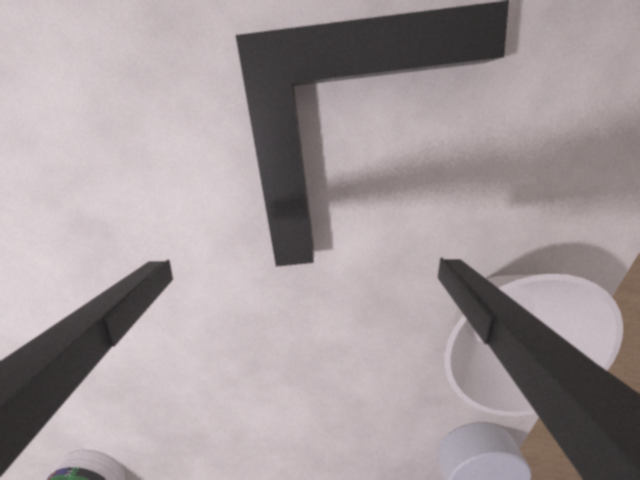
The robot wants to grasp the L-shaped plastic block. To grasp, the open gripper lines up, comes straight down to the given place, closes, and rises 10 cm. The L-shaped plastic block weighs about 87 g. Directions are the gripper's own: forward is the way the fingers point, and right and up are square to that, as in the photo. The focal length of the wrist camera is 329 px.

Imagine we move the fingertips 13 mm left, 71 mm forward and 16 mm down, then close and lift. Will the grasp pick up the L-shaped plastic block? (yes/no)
yes

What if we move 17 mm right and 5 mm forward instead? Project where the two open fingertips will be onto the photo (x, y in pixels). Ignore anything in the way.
(220, 263) and (477, 262)

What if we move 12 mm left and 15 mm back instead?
(118, 289) and (417, 287)

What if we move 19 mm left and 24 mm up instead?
(106, 210) and (392, 208)

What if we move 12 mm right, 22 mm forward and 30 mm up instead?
(210, 181) and (457, 179)

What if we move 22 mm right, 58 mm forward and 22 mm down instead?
(259, 258) and (438, 257)
